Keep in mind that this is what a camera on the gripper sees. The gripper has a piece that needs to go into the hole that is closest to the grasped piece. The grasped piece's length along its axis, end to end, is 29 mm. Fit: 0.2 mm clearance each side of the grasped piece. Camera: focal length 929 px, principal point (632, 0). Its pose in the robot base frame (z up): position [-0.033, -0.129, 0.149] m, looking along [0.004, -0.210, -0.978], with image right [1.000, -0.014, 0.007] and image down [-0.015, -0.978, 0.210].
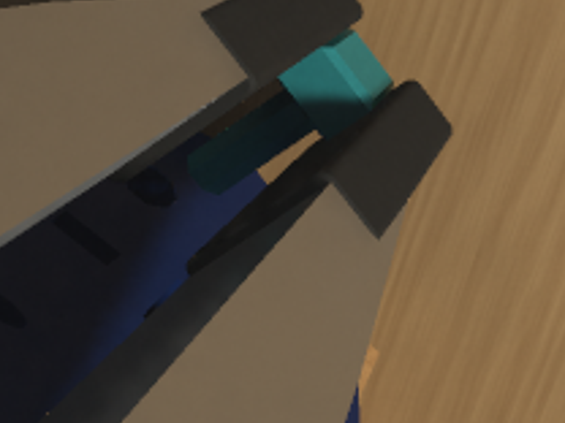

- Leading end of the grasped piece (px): (208, 171)
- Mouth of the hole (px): (151, 185)
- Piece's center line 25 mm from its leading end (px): (342, 79)
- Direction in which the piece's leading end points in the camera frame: [-0.82, 0.55, 0.15]
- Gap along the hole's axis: 7.9 mm
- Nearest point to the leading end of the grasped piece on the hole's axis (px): (185, 148)
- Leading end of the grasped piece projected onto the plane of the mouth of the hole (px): (174, 208)

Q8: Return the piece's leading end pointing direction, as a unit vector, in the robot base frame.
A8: [-0.83, -0.55, -0.04]

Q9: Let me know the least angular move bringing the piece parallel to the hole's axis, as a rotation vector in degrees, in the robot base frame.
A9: [-2, 2, 11]

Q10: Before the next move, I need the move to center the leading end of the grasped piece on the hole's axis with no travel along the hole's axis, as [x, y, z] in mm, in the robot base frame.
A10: [-3.3, 3.3, -0.8]

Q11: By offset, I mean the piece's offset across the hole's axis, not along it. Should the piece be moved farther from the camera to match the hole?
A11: Yes

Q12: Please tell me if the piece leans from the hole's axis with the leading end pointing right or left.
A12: Left

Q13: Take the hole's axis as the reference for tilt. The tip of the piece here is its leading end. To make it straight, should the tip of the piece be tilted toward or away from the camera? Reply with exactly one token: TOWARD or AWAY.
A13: TOWARD
